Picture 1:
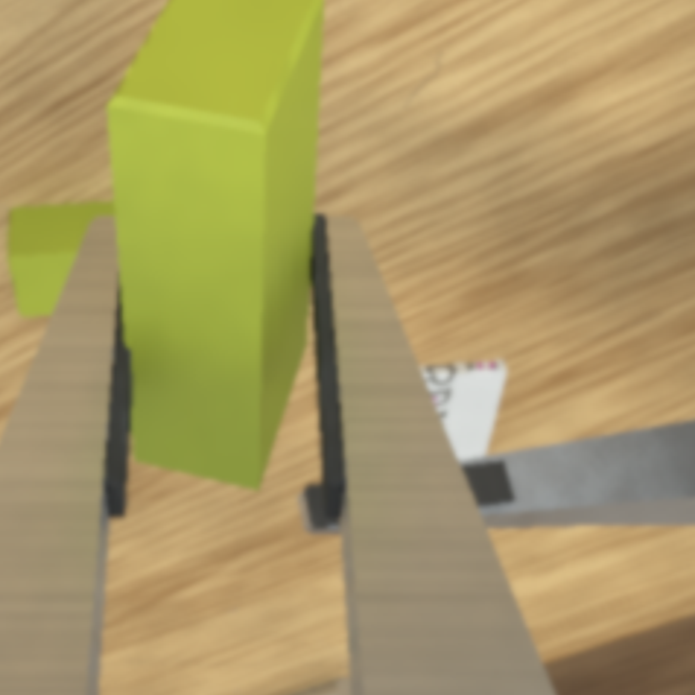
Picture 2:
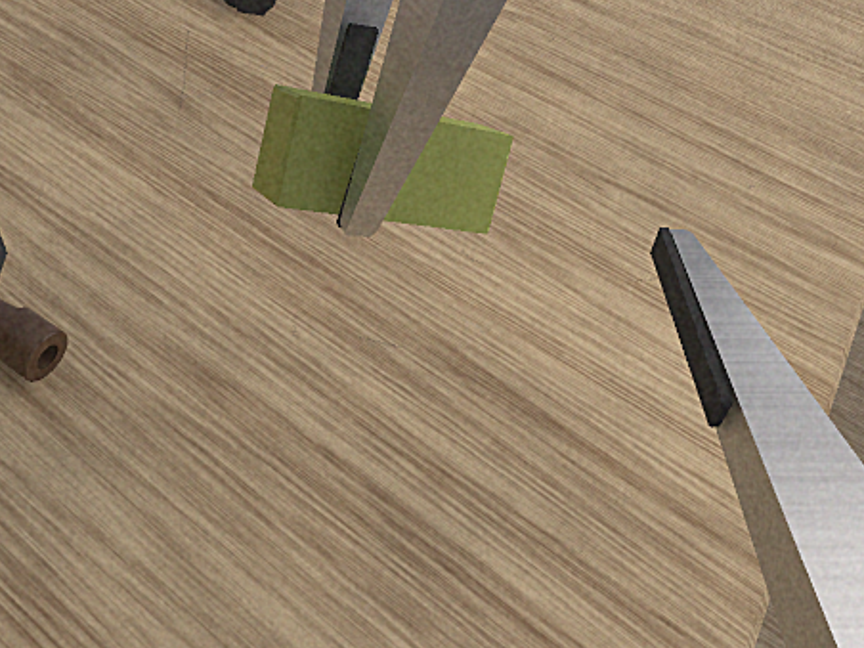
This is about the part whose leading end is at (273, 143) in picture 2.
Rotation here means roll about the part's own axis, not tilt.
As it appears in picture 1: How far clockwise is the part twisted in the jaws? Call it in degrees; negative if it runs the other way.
16
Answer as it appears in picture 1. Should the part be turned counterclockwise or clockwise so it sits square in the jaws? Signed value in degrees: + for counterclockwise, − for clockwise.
16
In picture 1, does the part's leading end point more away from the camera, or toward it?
away
